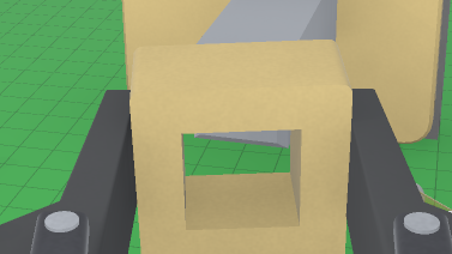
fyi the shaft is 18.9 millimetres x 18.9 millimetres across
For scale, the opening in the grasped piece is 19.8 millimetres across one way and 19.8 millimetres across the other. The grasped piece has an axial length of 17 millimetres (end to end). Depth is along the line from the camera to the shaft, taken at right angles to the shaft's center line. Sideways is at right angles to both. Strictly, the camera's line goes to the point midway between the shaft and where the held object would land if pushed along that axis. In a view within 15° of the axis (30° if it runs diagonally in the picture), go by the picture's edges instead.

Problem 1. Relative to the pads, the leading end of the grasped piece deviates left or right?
left
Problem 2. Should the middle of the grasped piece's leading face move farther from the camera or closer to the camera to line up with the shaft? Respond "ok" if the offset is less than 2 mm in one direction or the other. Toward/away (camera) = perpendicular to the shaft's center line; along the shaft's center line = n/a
ok
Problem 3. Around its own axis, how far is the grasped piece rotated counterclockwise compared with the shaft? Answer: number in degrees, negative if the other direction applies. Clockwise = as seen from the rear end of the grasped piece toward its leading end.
0
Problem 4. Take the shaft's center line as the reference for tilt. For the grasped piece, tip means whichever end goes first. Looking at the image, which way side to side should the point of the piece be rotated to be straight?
Right
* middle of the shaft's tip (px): (237, 103)
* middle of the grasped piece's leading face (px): (236, 129)
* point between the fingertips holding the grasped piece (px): (239, 137)
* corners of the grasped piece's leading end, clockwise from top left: (132, 46), (338, 38), (331, 205), (145, 212)
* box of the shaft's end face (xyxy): [198, 62, 277, 143]
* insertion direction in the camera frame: [0.30, -0.39, 0.87]
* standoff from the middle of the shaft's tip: 7.8 mm
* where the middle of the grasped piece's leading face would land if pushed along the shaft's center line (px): (247, 111)
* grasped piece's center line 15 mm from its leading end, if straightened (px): (214, 167)
